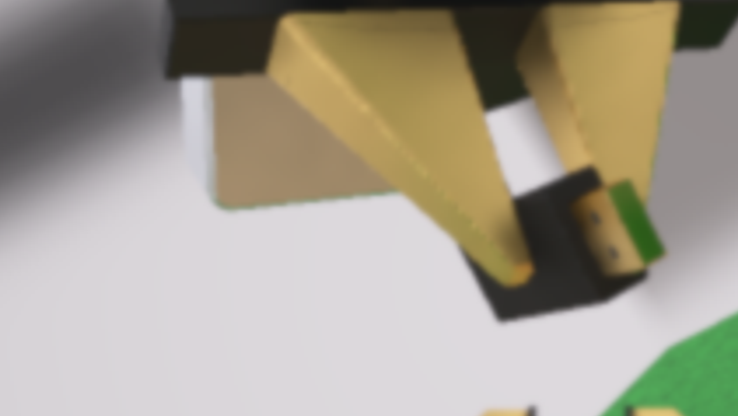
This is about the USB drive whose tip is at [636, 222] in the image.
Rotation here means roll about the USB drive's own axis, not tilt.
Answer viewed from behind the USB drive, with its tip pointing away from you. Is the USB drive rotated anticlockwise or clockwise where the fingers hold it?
clockwise
